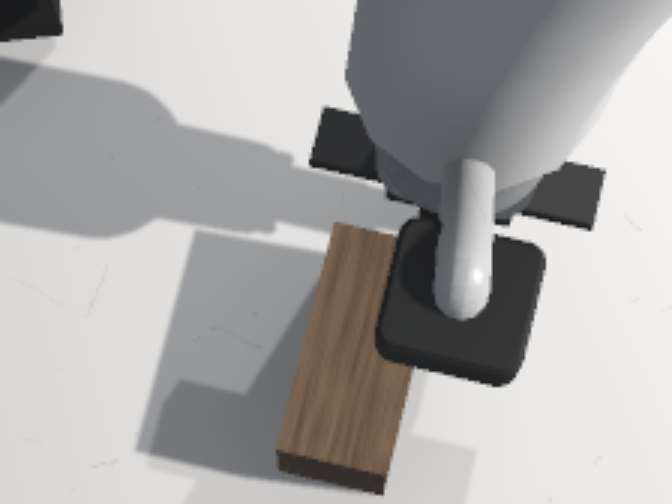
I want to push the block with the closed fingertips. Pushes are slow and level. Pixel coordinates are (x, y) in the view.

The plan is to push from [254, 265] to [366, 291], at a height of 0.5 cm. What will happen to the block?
It slides, and turns clockwise by about 40° (seen from above).

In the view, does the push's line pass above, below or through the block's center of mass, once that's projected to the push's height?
Above it

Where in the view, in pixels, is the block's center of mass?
[358, 360]

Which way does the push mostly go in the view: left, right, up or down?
right
